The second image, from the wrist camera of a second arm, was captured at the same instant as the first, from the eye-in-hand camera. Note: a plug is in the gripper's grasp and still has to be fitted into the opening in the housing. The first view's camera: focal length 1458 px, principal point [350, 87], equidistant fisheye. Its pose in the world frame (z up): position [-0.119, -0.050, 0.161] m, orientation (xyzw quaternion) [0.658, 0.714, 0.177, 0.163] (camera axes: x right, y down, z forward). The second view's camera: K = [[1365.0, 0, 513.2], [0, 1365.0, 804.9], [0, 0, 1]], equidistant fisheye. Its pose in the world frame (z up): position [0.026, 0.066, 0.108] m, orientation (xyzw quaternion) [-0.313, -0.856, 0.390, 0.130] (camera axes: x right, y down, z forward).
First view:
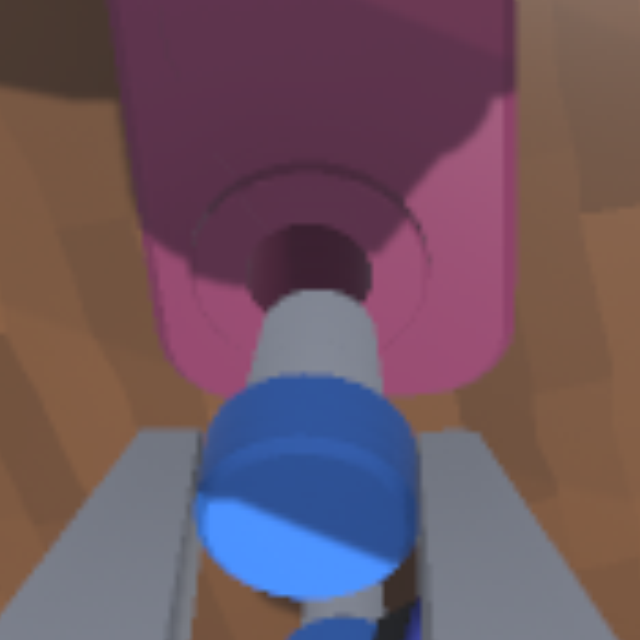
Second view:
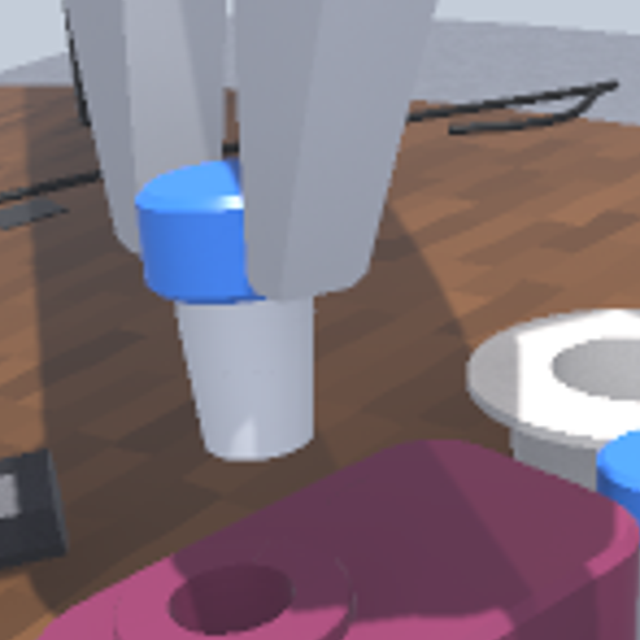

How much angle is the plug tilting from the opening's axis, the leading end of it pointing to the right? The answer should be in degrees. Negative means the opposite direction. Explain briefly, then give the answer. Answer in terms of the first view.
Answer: Leading end at [318, 336]
20 mm back along its center line: [309, 472]
If it were straight, that would be at [314, 478]
The difference has a component of 5.3 px to the left
At about 11.7 px/mm, that's 5.3 / 11.7 = 0.5 mm
Its back end leans asin(0.5 / 20) = 1° that way, so its leading end points to the right
Final answer: 1
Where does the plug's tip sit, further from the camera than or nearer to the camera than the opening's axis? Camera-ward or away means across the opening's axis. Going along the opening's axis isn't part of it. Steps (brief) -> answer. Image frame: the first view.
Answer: The first view: leading end at [318, 336], opening at [308, 276]
The second view: leading end at [259, 437], opening at [231, 598]
Let g be the gap along the axis, d the offset away from the first view's camera, and s the offset to the right in the first view
s ≈ 1.2 mm
In the first view it looks 5.7 mm out along the axis: 0.58 g + 0.82 d - 0.01 s = 5.7
In the second view it looks 15.7 mm out along the axis: 0.85 g - 0.24 d - 0.47 s = 15.7
Solving: g = 17.6 mm, d = -5.5 mm
Final answer: nearer
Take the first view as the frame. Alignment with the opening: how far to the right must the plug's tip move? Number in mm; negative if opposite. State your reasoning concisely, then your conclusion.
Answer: Leading end at [318, 336], opening at [308, 276]
Gap along the axis ≈ 17.5 mm
Pushed straight in, it lands at [321, 236]
Its miss has a component of 11.3 px to the right
Scale that way ≈ 9.29 px/mm
Offset = 11.3 / 9.29 = 1.2 mm
Final answer: -1.2
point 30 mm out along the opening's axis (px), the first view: [301, 464]
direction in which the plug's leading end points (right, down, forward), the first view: [0.02, -0.44, 0.90]
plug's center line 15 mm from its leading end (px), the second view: [244, 297]
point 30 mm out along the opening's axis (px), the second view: [191, 336]
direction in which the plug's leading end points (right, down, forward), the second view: [0.01, 0.77, 0.63]
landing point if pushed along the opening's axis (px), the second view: [279, 583]
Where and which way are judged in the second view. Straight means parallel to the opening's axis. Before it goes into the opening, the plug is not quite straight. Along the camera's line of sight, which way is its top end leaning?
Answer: Away from the camera
